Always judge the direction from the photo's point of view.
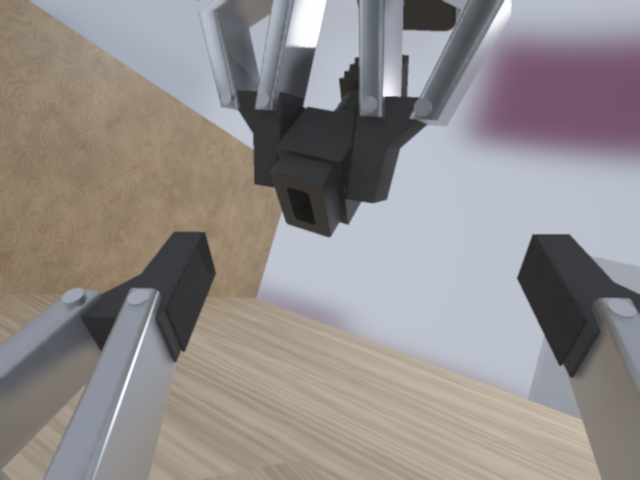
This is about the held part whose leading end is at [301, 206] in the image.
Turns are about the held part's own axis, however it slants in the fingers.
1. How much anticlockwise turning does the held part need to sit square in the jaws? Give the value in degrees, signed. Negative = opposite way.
5
